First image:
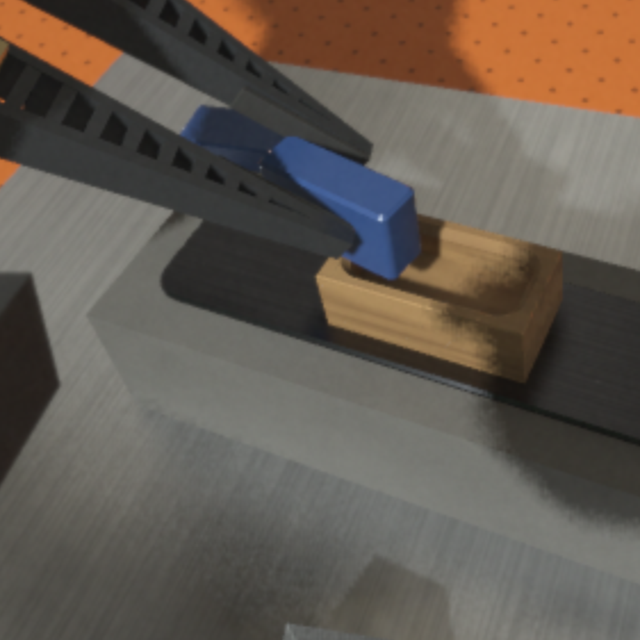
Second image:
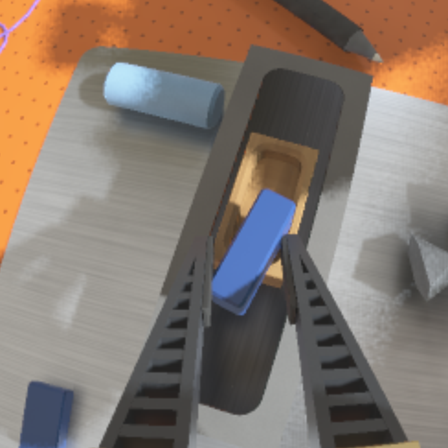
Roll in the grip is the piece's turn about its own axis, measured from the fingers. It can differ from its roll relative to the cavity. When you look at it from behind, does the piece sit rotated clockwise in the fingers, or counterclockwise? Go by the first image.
clockwise
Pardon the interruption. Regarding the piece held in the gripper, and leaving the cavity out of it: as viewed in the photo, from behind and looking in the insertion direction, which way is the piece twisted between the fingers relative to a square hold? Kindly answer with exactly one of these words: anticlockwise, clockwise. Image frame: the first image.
clockwise
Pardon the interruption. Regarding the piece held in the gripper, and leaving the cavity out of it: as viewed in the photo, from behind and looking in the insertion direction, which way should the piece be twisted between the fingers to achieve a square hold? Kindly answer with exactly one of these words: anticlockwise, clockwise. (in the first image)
anticlockwise
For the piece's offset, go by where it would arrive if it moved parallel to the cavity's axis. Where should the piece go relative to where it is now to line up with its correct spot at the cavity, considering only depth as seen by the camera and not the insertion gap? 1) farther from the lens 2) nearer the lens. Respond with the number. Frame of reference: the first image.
2
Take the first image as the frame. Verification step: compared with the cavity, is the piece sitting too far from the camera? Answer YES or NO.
YES
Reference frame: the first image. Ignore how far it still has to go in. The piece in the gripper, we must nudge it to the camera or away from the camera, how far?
To the camera, 11.4 mm.
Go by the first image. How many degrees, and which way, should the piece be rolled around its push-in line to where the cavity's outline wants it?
11° counterclockwise.
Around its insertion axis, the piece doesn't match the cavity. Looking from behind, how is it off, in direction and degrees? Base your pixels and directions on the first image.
Clockwise by 11°
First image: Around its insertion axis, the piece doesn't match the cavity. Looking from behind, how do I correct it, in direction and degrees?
Counter-clockwise by 11°
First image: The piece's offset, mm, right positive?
-19.9 mm
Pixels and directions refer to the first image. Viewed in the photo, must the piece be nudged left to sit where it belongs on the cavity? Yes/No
No
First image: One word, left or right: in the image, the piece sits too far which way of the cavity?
left
